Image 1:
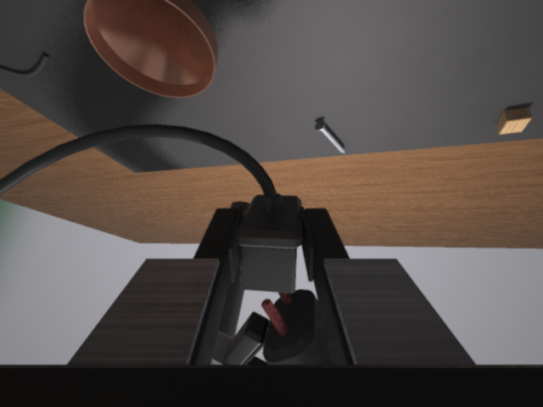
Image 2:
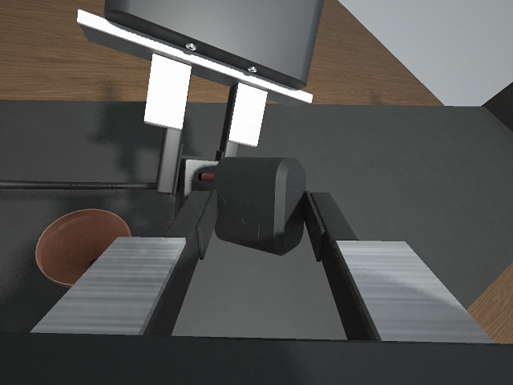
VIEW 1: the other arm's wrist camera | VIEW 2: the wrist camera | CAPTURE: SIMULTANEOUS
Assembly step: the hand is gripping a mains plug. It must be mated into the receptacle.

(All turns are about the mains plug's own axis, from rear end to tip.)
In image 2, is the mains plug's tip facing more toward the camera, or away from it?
away
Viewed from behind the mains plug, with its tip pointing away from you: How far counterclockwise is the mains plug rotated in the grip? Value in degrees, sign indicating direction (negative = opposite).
-1
